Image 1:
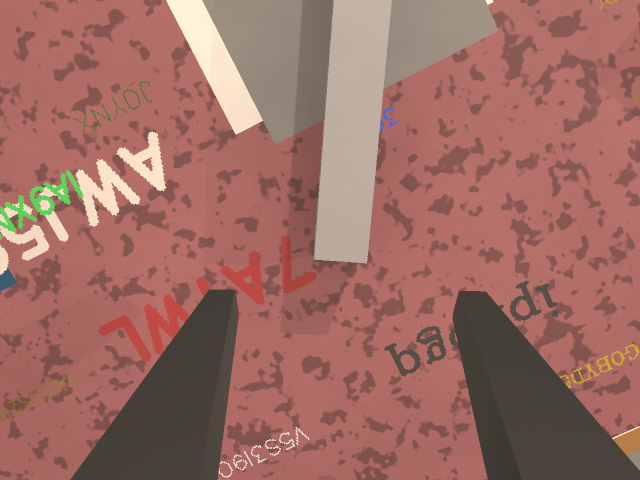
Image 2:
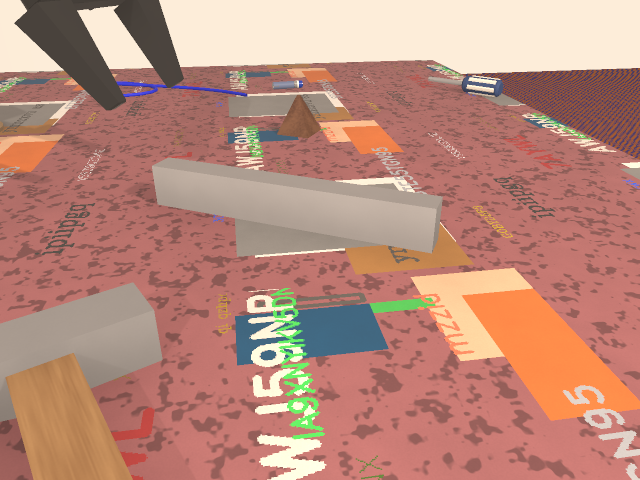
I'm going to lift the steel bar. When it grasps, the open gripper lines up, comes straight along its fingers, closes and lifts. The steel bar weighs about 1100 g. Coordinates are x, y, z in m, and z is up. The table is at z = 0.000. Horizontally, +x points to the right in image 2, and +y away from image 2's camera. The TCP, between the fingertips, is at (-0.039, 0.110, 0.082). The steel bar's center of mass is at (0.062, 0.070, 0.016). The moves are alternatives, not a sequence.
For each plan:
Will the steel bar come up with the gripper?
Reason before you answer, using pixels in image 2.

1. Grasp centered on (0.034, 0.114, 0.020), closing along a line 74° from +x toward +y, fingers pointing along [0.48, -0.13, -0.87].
Open fingertips: (238, 189) and (270, 160)
Their height above the table: 0.020 m
Way in: a finger hits the steel bar at (221, 172).
Answer: No.

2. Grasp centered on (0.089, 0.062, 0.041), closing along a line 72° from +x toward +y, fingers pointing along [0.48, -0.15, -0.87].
Open fingertips: (309, 188) and (339, 155)
Their height above the table: 0.041 m
Way in: clear.
Between the pads: nothing. They close 0.007 m short of it.
Answer: No.

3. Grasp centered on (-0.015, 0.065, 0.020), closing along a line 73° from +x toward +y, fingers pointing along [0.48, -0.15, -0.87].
Open fingertips: (152, 218) and (201, 181)
Their height above the table: 0.020 m
Way in: a finger hits the steel bar at (185, 165).
Answer: No.

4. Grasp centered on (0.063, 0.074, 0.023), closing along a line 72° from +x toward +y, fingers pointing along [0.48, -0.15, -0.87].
Open fingertips: (272, 207) and (305, 173)
Their height above the table: 0.023 m
Way in: clear.
The fingers overlap it by 0.014 m from their tips.
Width at the pads: 0.022 m
Once gripped, the pads press on it head-on.
Weight: about 1100 g
Center of mass: (287, 200)
The pads can hold that.
Answer: Yes.

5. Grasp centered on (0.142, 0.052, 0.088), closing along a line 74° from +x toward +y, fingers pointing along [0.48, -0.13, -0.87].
Open fingertips: (403, 119) and (416, 94)
Their height above the table: 0.088 m
Way in: clear.
Between the pads: nothing. They close 0.062 m short of it.
Answer: No.
